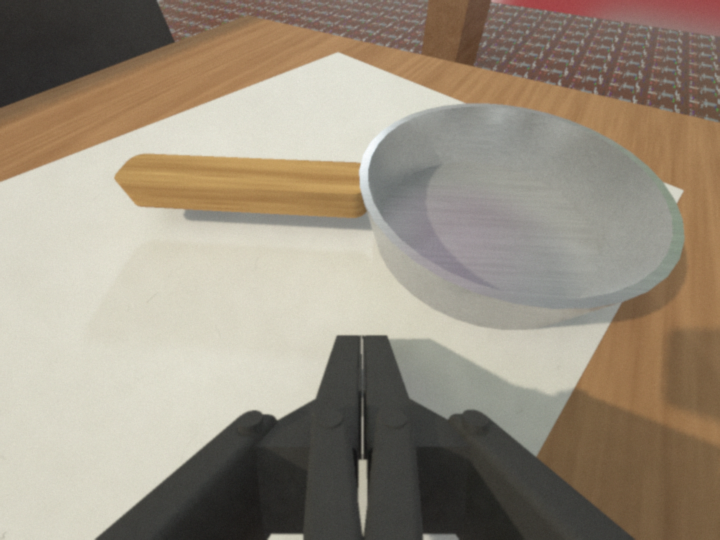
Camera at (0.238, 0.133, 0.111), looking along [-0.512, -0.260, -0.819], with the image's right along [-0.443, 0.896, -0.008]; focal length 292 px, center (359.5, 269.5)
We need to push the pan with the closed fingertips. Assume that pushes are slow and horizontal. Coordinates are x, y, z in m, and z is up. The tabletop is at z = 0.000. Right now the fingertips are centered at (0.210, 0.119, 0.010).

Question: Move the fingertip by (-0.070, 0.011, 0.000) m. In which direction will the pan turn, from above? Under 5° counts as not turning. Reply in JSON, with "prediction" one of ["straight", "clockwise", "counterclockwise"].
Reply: {"prediction": "straight"}

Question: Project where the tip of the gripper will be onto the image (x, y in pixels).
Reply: (450, 234)

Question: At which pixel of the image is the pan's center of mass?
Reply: (467, 212)

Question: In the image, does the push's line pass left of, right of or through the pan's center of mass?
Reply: Through it
